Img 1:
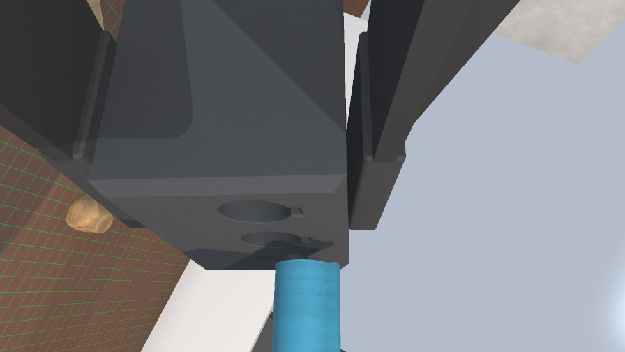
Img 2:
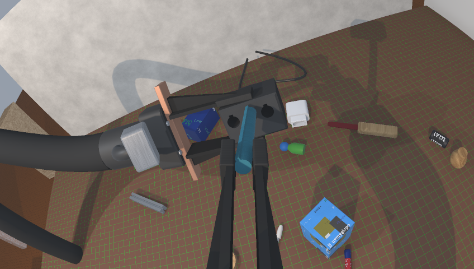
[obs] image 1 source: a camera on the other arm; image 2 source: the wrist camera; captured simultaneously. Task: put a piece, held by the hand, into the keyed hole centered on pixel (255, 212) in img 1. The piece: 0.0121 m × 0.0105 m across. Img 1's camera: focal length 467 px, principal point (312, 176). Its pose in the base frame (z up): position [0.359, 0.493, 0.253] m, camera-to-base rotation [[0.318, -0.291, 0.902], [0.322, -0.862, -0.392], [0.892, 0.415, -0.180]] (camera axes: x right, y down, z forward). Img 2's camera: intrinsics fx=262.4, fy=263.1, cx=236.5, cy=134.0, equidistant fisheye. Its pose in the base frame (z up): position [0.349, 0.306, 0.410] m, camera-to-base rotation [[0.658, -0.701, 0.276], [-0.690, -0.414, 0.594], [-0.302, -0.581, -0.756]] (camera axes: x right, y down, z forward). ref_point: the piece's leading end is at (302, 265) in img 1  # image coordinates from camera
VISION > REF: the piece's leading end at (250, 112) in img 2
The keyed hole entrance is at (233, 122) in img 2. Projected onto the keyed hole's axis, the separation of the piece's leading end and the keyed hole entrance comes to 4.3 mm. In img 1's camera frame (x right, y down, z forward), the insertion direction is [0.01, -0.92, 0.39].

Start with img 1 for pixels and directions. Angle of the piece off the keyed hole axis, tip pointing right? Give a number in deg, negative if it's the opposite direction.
0

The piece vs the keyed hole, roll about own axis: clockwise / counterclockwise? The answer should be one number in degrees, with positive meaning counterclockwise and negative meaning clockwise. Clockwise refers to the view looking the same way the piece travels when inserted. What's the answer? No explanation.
10

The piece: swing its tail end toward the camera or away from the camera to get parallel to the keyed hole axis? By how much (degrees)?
0 degrees

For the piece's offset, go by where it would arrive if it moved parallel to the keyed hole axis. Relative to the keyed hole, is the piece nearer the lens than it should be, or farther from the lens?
Farther

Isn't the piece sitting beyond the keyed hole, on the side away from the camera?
Yes
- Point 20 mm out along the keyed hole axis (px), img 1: (247, 346)
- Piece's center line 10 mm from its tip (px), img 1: (301, 319)
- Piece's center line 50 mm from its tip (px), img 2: (246, 138)
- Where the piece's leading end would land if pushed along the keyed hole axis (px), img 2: (250, 110)
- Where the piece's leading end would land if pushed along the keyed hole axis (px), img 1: (303, 243)
